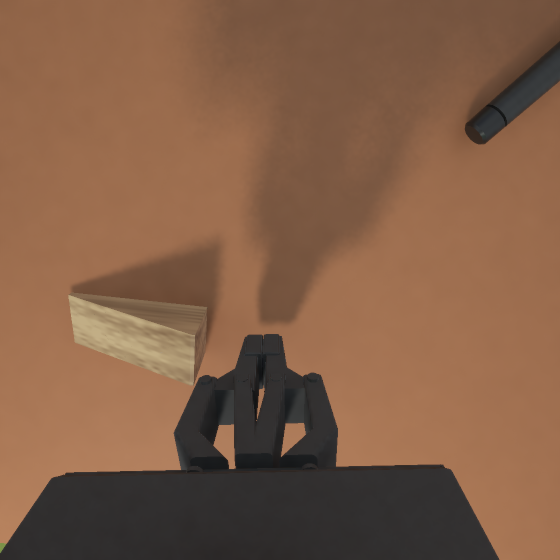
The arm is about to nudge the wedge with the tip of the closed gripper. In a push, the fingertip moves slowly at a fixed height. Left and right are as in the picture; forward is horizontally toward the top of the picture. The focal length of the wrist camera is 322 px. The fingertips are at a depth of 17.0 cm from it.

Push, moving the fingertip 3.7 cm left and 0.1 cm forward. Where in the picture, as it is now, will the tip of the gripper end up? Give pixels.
(194, 350)

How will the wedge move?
It slides along with almost no turn.
